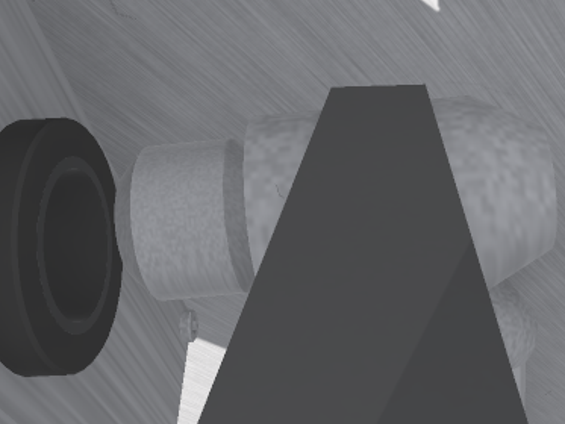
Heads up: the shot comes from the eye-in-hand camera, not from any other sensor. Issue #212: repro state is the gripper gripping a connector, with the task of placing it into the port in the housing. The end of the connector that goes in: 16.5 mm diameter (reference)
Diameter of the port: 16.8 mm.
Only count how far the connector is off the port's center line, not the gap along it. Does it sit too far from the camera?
No.
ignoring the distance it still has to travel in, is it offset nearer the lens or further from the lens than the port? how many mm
nearer the lens, 1.4 mm
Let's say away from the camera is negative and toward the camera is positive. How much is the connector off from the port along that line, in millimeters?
+1.4 mm
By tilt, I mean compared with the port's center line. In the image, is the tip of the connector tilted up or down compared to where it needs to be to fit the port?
down
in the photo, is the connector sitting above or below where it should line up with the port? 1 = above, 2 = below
1
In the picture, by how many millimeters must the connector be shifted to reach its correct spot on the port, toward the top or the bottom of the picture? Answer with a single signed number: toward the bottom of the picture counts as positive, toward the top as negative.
+1.8 mm
